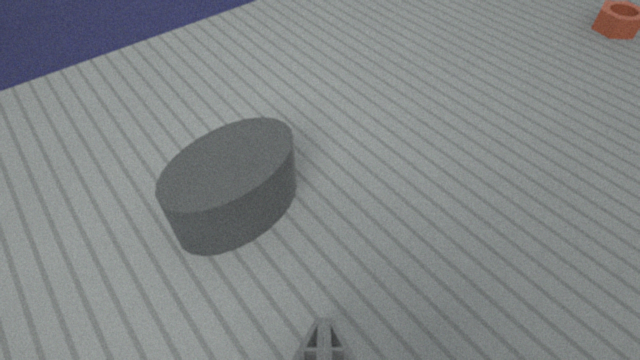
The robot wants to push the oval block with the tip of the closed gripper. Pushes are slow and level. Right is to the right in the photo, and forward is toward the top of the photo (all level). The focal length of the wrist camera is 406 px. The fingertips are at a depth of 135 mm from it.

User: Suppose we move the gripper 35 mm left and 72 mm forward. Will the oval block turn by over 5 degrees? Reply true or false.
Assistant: true
